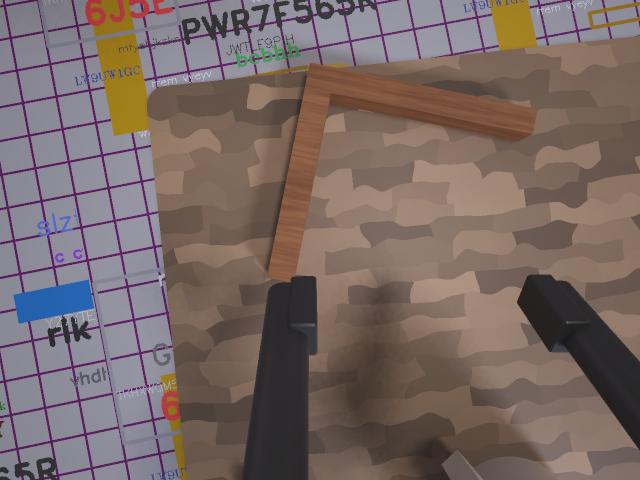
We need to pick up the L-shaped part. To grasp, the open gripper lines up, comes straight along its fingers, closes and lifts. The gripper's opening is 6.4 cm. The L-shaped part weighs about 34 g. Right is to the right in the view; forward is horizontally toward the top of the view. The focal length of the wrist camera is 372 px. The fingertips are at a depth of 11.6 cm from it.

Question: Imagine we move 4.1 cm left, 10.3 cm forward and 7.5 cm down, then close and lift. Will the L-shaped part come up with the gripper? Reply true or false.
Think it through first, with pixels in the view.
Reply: Open fingertips: (235, 74) and (359, 74)
Their height above the table: 3.7 cm
Way in: clear.
Between the pads: nothing. They close 2.4 cm short of it.
Answer: false

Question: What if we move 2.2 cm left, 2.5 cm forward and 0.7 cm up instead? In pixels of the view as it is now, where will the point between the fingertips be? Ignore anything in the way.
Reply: (351, 207)

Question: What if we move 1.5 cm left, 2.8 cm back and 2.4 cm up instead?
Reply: (388, 417)

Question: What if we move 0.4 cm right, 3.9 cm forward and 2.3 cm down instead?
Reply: (410, 178)

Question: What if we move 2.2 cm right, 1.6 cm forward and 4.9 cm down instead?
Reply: (435, 242)
